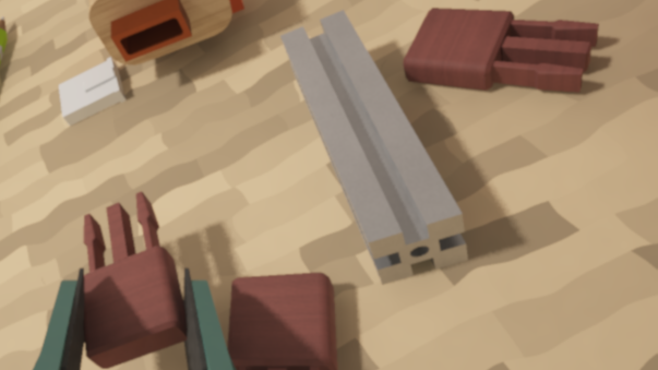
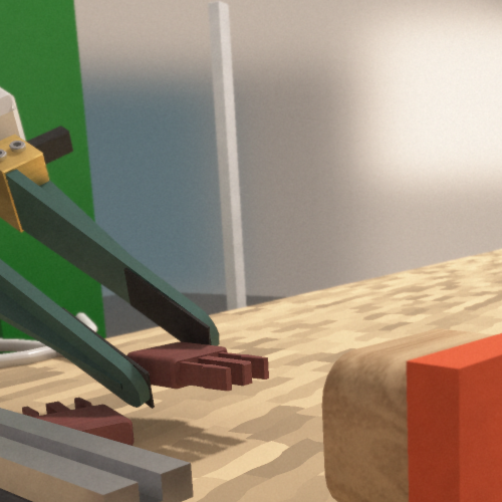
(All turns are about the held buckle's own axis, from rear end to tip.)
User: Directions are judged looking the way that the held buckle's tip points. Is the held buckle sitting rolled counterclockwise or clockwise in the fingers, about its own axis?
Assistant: counterclockwise
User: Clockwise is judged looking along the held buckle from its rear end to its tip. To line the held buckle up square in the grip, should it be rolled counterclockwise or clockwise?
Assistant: clockwise
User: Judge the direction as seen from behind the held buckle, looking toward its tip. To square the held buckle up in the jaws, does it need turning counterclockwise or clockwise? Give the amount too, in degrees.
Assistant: clockwise, 26°
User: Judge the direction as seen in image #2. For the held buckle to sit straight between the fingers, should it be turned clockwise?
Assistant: no
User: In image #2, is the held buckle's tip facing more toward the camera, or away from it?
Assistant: toward
